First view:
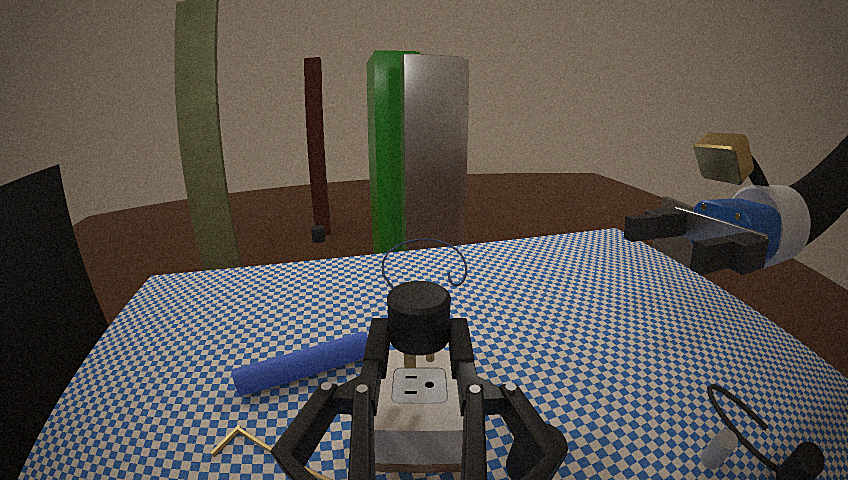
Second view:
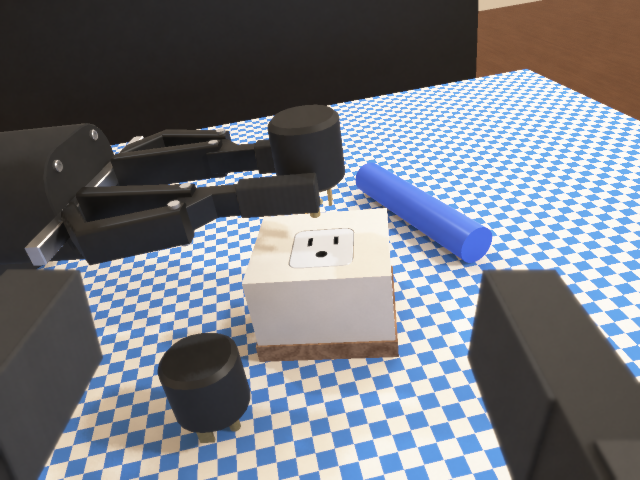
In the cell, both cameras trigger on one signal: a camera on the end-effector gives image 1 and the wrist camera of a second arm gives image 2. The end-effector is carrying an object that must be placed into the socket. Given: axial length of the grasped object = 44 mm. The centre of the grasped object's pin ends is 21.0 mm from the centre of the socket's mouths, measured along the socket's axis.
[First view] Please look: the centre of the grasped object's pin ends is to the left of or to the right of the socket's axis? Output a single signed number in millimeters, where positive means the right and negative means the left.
0
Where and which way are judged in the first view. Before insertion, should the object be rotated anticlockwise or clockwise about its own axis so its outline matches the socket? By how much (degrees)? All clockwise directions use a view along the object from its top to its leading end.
0°
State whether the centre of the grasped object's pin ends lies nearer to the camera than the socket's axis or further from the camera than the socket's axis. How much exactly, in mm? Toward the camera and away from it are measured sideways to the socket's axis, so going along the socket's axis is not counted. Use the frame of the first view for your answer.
0 mm
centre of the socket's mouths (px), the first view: [419, 384]
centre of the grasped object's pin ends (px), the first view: [419, 359]
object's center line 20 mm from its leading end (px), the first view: [419, 332]
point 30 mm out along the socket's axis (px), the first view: [419, 348]
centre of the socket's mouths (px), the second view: [322, 247]
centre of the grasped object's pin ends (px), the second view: [316, 209]
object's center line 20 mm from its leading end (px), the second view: [310, 169]
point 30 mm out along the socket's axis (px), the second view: [313, 191]
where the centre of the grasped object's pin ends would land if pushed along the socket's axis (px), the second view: [322, 247]
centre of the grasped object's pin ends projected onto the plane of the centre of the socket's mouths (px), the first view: [419, 384]
